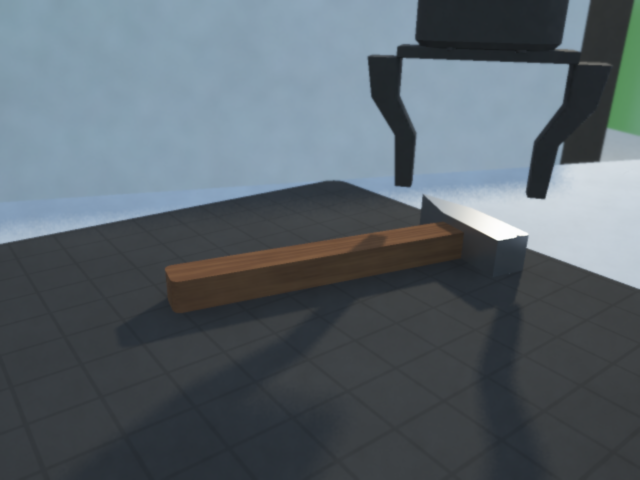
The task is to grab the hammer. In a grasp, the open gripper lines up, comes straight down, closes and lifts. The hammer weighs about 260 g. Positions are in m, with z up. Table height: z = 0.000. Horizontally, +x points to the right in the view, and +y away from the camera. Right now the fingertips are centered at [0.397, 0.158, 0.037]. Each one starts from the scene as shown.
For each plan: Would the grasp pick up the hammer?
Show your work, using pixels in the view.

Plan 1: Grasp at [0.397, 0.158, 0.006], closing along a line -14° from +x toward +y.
Open fingertips: [407, 233] and [517, 245]
Their height above the table: 0.006 m
Way in: clear.
The fingers overlap it by 0.016 m from their tips.
Width at the pads: 0.036 m
Once gripped, the pads press on it about 20° from head-on.
Weight: about 260 g
Center of mass: [455, 237], 0.009 m horizontally from the middle of where it's gripped
The pads can hold that.
Answer: Yes

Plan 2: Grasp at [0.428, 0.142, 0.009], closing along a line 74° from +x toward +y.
Open fingertips: [526, 267] and [520, 226]
Their height above the table: 0.009 m
Way in: clear.
The fingers overlap it by 0.012 m from their tips.
They only catch its edge, so the first finger pushes it aside.
Answer: No

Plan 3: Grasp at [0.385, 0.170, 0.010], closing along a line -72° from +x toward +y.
Open fingertips: [414, 208] and [466, 244]
Their height above the table: 0.010 m
Way in: a finger hits the hammer at [486, 231].
Answer: No

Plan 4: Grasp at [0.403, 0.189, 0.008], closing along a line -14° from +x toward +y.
Open fingertips: [409, 212] and [511, 223]
Their height above the table: 0.008 m
Way in: clear.
The fingers overlap it by 0.013 m from their tips.
Width at the pads: 0.010 m
Once gripped, the pads press on it about 15° from head-on.
Weight: about 260 g
Center of mass: [455, 237], 0.044 m horizontally from the middle of where it's gripped
The pads can hold that.
Answer: Yes

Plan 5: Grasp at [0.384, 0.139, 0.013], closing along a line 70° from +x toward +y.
Open fingertips: [438, 261] and [454, 221]
Their height above the table: 0.013 m
Way in: a finger hits the hammer at [448, 203].
Answer: No
